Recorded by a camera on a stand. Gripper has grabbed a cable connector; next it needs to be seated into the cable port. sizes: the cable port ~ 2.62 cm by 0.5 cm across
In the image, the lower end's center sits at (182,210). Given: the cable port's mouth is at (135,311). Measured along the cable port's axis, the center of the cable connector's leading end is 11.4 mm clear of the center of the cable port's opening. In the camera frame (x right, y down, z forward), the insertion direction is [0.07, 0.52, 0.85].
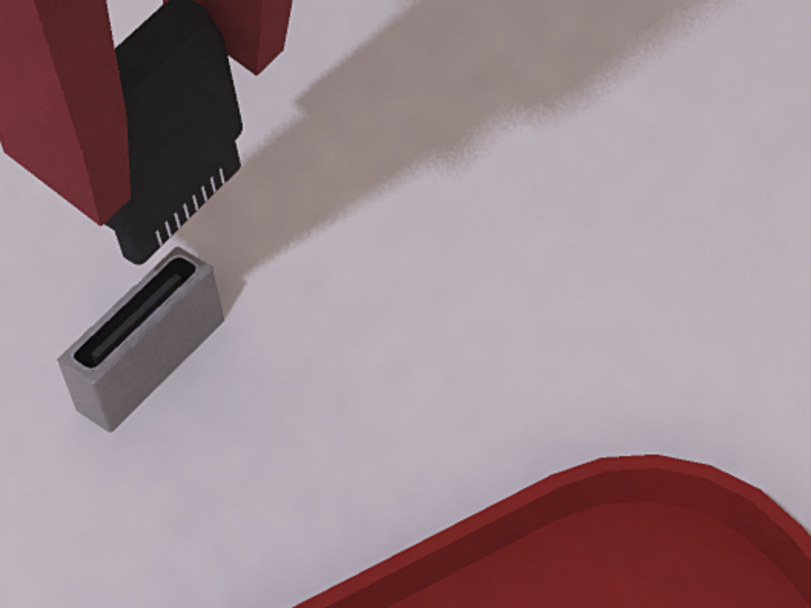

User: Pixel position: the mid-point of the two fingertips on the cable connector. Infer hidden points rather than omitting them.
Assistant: (147,99)

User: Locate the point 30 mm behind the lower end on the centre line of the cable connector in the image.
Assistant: (144,72)

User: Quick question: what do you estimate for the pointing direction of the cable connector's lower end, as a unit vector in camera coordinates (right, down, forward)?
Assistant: [0.10, 0.50, 0.86]

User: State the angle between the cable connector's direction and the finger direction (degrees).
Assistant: 14°

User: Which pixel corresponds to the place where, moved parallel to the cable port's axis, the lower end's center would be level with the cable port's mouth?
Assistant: (193,256)

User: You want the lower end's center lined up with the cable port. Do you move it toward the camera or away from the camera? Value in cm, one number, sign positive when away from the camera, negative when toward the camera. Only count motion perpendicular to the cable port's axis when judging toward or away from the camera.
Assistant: -0.85

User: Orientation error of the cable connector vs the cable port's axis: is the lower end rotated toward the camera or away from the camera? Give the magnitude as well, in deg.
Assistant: away, 1°

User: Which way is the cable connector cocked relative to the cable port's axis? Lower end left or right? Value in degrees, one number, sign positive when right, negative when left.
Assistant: 2
